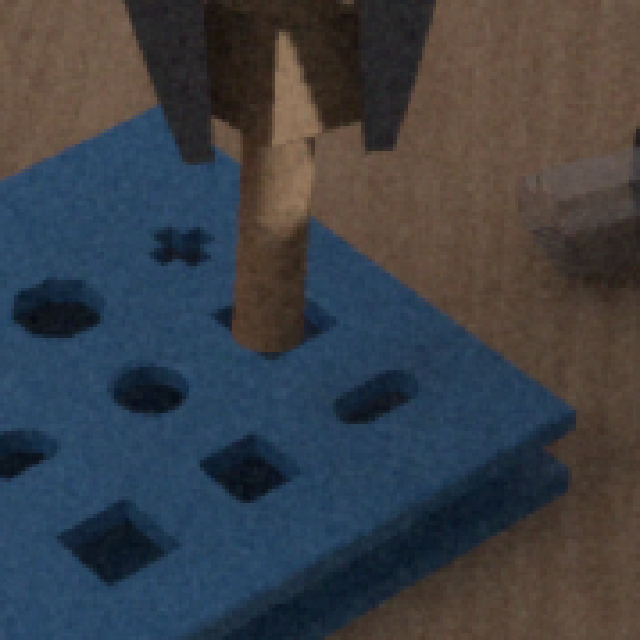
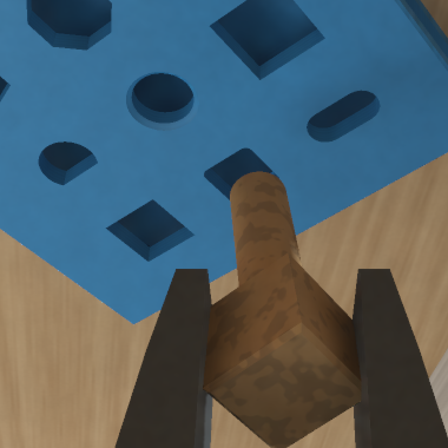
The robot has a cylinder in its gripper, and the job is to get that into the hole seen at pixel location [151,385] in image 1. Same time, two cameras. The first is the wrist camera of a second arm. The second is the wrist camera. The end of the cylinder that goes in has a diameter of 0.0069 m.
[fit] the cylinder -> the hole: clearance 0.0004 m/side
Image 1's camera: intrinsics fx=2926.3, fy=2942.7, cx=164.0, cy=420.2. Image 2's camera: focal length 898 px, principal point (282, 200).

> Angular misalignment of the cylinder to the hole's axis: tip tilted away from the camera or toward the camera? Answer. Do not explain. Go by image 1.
Toward
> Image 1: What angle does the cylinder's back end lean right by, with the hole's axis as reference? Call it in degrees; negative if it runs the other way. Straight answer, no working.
3
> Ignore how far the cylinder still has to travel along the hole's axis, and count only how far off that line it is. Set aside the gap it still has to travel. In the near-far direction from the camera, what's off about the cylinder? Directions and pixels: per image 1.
It's too near the camera.
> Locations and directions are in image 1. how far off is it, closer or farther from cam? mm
closer, 5.9 mm
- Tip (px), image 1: (267, 335)
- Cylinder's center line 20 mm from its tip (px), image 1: (277, 148)
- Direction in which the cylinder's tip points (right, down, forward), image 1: [-0.03, 0.87, 0.49]
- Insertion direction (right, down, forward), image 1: [0.02, 0.75, 0.66]
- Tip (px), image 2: (258, 196)
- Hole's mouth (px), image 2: (162, 102)
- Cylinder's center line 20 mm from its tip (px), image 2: (273, 295)
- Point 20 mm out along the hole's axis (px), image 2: (152, 212)
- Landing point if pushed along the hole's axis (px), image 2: (256, 138)
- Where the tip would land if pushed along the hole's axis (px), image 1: (267, 421)
